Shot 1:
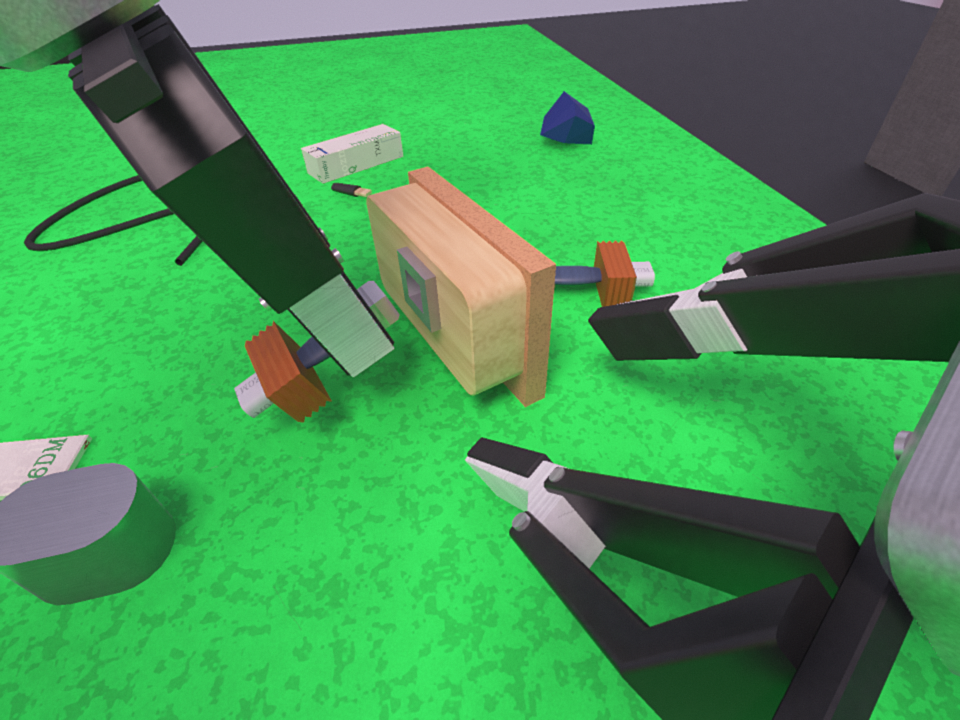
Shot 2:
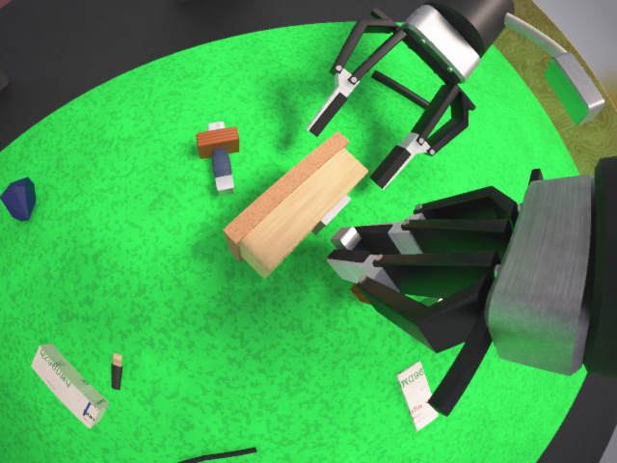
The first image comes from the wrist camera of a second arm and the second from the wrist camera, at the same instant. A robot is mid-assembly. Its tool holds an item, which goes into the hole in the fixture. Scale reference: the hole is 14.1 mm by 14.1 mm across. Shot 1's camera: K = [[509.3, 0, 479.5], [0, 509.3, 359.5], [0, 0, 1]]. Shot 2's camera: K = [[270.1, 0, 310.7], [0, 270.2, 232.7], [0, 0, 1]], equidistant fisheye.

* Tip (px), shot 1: (386, 297)
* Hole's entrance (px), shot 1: (414, 291)
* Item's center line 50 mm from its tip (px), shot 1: (285, 372)
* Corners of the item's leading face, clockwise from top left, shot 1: (373, 280), (385, 295), (399, 314), (387, 300)
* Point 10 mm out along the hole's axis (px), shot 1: (391, 299)
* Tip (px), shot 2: (340, 233)
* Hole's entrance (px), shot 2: (332, 218)
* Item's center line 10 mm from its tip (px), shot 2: (348, 243)
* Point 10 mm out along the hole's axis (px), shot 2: (343, 228)
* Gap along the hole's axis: 10.9 mm
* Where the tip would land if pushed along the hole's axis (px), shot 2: (329, 221)
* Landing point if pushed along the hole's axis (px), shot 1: (410, 289)
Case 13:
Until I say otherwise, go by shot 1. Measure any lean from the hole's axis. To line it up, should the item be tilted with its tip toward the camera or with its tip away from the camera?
Tilt it 12° with its tip away from the camera.
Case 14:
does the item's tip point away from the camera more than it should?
no
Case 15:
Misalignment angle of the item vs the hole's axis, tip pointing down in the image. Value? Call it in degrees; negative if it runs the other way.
-17
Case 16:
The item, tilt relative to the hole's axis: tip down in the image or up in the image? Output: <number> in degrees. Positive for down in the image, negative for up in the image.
-17
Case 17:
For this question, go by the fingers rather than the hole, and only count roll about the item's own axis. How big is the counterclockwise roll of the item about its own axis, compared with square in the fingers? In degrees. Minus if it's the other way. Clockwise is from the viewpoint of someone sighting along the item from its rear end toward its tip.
0
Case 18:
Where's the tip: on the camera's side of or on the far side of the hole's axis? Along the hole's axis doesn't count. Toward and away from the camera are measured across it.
Far side
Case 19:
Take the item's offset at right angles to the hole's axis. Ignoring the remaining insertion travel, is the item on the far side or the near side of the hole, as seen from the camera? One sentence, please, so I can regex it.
It is on the far side.
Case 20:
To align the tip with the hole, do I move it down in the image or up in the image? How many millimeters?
Down, 1.2 mm
